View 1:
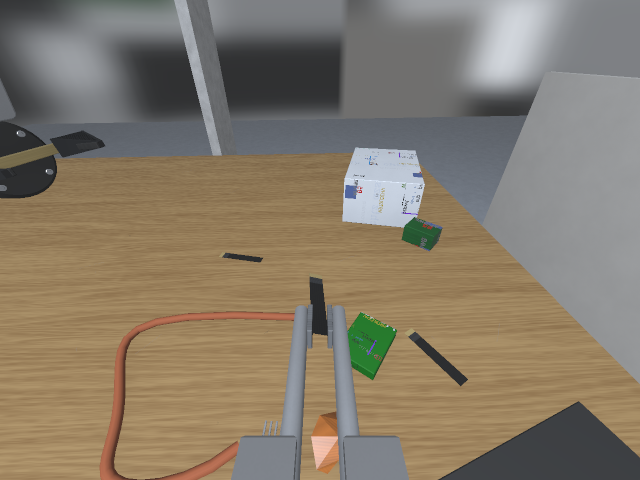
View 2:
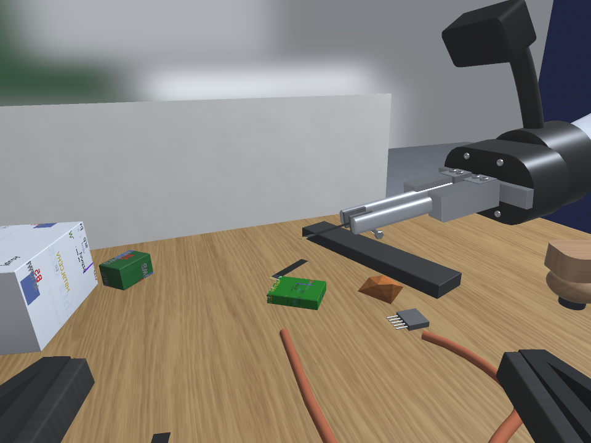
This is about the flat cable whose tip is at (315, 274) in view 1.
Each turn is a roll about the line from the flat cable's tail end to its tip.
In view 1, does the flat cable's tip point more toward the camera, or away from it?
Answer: away
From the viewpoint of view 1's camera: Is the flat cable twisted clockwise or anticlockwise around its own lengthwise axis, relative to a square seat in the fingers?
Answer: clockwise
